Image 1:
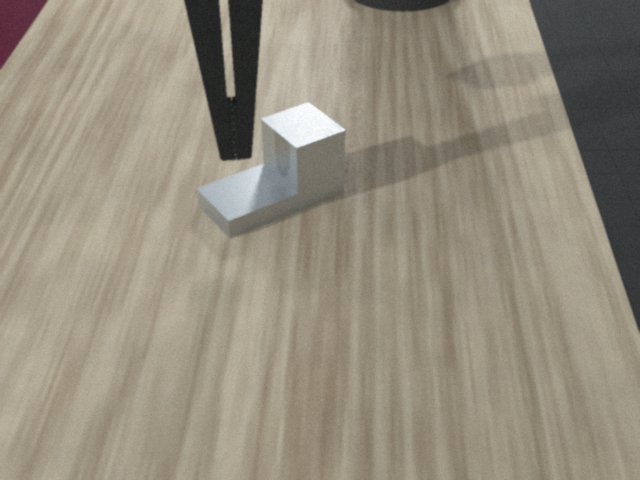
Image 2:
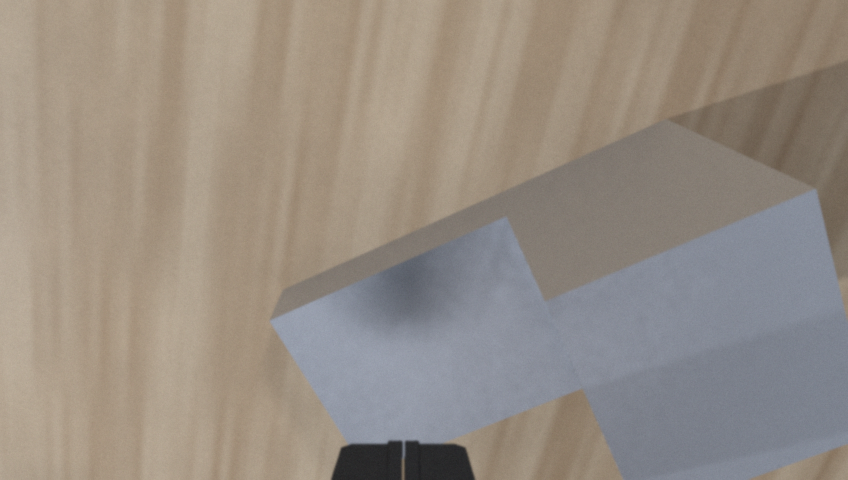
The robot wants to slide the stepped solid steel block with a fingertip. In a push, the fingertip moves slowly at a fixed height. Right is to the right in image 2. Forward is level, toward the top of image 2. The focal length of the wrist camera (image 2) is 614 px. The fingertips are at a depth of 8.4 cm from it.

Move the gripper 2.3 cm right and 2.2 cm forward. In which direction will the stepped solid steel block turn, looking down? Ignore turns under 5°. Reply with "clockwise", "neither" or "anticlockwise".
clockwise
